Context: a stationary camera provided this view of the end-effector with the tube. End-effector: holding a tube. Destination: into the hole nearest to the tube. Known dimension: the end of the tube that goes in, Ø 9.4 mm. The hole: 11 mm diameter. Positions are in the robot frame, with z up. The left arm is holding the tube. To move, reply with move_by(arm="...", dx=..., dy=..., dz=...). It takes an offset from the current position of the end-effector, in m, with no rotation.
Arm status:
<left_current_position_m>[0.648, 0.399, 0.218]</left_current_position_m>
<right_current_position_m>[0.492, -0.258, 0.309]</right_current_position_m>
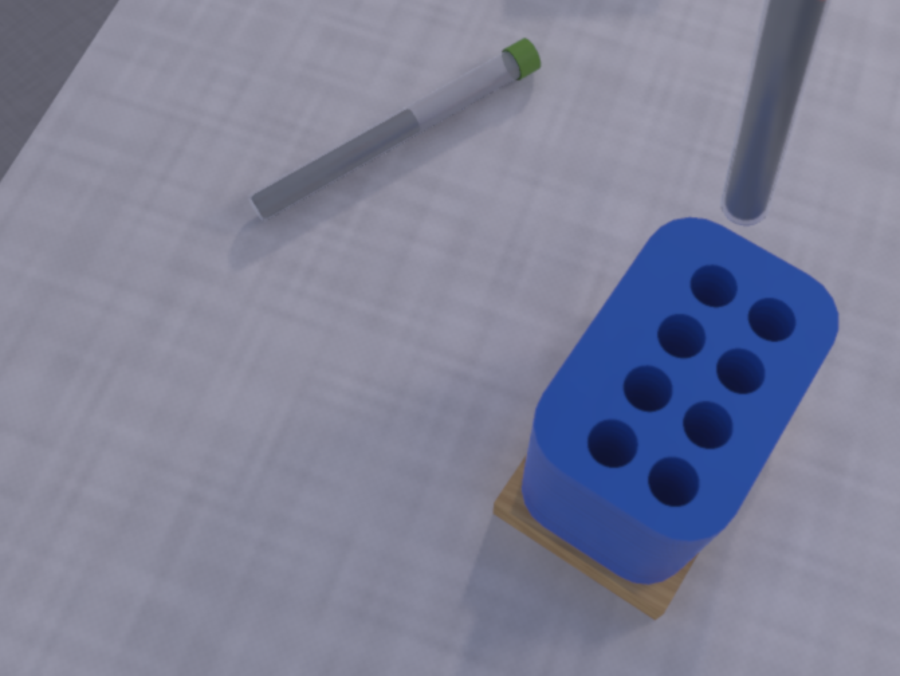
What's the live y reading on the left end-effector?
0.399

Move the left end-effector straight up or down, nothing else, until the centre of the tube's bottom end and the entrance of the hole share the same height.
move_by(arm="left", dx=0.000, dy=0.000, dz=-0.040)
